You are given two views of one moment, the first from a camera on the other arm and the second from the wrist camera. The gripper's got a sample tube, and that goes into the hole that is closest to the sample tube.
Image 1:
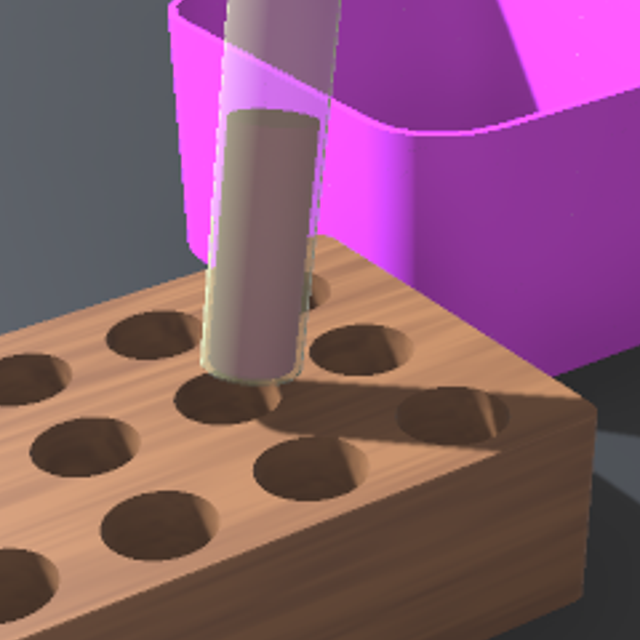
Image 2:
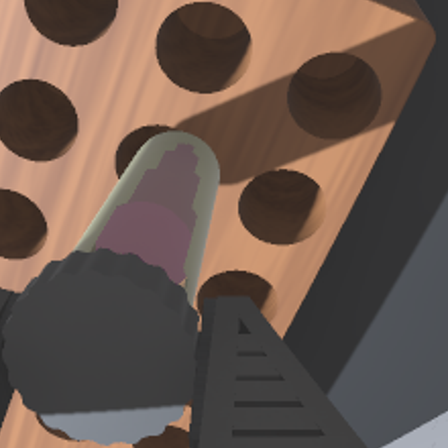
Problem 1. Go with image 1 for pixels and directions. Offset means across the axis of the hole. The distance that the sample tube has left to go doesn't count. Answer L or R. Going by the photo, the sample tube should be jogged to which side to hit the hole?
L
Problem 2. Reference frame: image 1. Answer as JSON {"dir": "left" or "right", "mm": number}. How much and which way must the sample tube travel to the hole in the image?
{"dir": "left", "mm": 5}
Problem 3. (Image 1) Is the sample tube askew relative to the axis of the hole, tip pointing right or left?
left
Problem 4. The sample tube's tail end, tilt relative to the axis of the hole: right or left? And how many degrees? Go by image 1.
right, 9 deg
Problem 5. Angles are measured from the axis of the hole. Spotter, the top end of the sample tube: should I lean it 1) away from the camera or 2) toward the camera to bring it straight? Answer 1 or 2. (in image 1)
2
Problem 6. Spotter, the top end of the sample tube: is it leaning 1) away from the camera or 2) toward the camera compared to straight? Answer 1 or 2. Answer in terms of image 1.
1
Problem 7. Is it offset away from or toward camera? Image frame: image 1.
Toward
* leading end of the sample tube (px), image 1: (250,370)
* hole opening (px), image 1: (227,396)
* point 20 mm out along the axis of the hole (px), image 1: (221,314)
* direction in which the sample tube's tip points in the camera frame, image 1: [-0.06, 0.89, 0.45]
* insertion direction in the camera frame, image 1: [0.09, 0.80, 0.59]
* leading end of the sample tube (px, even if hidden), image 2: (176,172)
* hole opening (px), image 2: (159,165)
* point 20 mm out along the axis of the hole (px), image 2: (148,205)
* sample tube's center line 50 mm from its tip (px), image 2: (146,243)
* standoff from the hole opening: 0.007 m
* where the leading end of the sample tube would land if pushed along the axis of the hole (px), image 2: (179,159)
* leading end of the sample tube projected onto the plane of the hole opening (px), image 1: (252,399)
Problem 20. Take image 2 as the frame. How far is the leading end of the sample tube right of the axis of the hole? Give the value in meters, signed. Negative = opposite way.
0.005
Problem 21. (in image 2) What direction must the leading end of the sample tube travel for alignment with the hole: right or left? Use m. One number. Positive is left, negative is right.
0.005
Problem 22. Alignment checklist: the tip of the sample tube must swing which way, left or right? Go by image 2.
left
